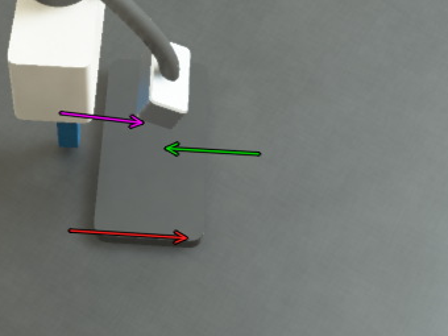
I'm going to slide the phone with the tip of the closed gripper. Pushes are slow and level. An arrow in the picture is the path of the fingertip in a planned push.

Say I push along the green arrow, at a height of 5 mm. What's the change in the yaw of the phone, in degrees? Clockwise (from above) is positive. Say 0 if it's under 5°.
0
